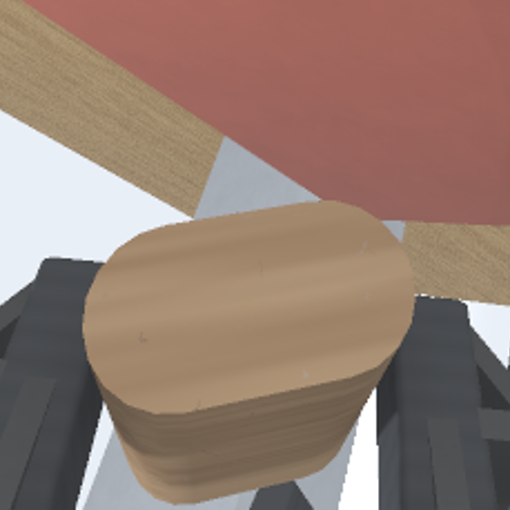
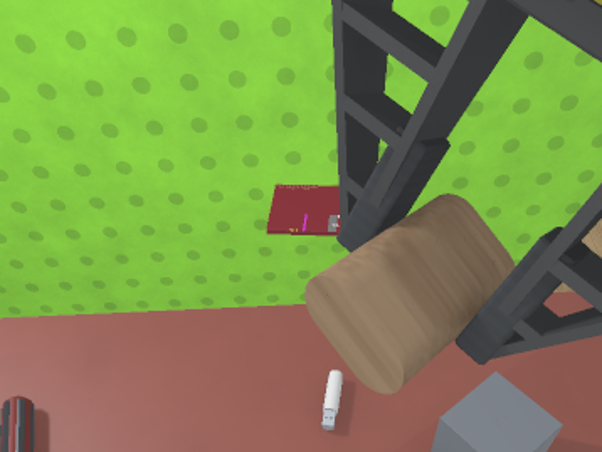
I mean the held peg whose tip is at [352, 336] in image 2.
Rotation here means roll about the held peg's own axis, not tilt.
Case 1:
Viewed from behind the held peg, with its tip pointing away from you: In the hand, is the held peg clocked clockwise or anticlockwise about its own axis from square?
Anticlockwise
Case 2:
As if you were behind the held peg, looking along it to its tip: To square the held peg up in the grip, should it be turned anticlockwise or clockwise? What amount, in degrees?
Clockwise, 16.3°
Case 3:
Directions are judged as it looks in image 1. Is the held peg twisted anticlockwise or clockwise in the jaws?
Anticlockwise
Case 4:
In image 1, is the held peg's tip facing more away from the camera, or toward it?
Away
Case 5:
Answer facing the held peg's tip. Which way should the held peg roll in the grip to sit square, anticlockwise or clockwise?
Anticlockwise
